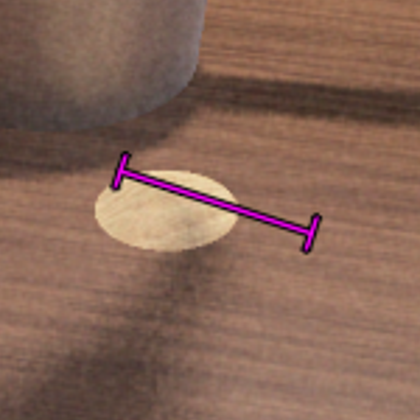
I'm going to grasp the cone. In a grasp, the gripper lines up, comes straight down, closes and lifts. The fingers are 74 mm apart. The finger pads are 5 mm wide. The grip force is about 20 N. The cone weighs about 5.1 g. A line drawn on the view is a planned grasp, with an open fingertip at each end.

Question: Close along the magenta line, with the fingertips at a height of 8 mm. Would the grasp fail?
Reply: Yes
